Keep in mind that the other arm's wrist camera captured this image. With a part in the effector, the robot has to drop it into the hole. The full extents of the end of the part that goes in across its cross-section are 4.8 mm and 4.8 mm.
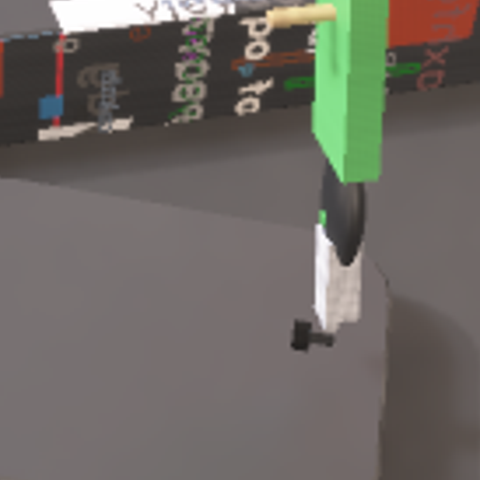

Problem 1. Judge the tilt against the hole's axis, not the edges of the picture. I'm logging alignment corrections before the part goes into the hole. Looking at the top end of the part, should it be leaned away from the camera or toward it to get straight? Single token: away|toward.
toward
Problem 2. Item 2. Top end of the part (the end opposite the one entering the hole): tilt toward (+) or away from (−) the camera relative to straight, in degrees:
-8°
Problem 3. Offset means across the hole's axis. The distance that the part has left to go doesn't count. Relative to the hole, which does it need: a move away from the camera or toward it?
away
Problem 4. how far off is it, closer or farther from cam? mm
closer, 3.5 mm
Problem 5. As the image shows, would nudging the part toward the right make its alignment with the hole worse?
Yes
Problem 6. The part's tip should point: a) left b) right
a
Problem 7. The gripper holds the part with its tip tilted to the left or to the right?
The tip is tilted to the right.
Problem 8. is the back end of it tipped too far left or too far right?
left
